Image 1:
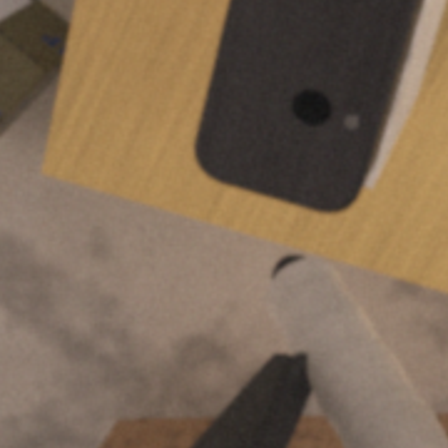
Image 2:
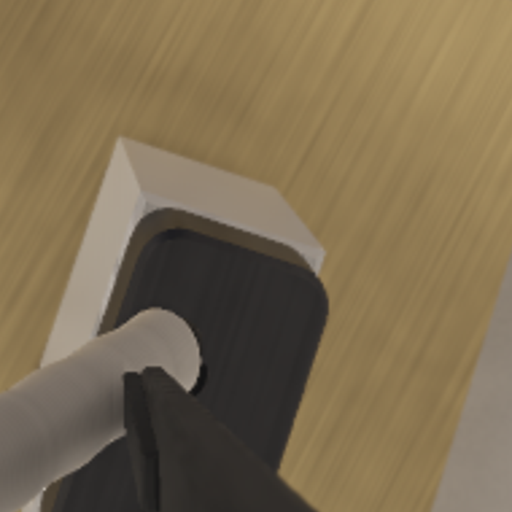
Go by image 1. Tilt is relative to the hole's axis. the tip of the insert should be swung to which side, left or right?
right
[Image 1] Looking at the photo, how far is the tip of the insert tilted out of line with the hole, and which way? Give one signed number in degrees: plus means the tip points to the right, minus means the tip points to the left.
-32°
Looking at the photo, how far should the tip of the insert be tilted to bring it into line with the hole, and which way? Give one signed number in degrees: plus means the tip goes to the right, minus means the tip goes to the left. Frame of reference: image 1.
32°
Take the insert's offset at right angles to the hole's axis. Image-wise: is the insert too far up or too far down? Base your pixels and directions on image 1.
Too far down
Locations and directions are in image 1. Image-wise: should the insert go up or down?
Up
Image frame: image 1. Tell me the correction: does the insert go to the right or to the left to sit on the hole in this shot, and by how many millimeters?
To the left, 2.4 millimeters
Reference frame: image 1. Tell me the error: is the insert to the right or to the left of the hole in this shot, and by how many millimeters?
To the right, 2.4 millimeters
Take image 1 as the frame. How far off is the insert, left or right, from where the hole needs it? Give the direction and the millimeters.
2.4 mm right
